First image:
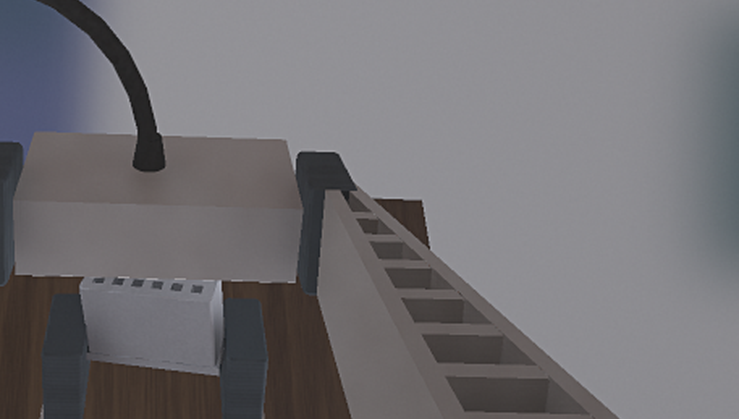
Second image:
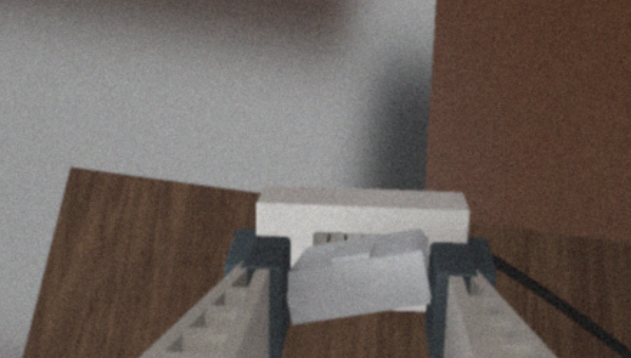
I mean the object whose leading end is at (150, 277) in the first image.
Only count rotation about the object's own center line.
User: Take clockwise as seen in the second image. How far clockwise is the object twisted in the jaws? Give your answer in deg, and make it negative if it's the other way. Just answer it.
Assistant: -14

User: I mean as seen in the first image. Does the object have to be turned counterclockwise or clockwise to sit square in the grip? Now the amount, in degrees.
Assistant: counterclockwise, 14°

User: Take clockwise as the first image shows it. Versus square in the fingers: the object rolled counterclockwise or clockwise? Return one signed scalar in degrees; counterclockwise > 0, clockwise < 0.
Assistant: -14

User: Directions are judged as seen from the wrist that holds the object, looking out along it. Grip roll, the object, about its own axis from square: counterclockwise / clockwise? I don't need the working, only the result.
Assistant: counterclockwise

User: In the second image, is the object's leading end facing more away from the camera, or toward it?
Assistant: away
